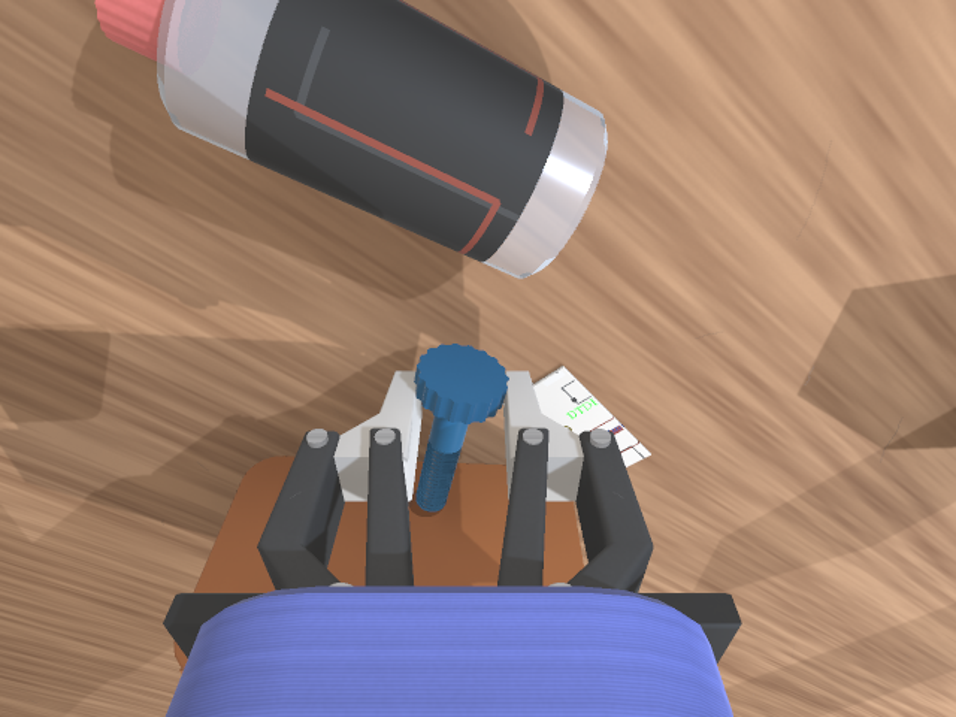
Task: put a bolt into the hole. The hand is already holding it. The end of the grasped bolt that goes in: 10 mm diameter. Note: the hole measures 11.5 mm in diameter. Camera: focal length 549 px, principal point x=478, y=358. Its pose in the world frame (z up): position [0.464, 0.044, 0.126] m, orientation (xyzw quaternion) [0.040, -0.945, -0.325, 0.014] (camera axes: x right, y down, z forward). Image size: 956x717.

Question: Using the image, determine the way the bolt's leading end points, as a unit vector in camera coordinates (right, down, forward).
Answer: [-0.21, 0.77, 0.60]
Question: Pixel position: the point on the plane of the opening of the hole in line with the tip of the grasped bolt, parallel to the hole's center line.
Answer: x=430, y=503
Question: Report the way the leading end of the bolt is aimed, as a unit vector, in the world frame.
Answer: [0.13, 0.99, 0.01]
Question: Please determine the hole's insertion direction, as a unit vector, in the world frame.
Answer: [-0.02, 1.00, 0.00]
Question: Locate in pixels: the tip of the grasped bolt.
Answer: x=430, y=499
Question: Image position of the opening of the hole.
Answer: x=426, y=501
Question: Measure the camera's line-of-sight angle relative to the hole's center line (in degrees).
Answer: 37 degrees
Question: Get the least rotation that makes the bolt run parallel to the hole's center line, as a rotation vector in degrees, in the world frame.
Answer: [0, 0, 9]
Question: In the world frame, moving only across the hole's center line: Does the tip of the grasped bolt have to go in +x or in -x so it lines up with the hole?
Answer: +x
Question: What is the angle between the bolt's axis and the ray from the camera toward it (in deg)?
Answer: 38 degrees
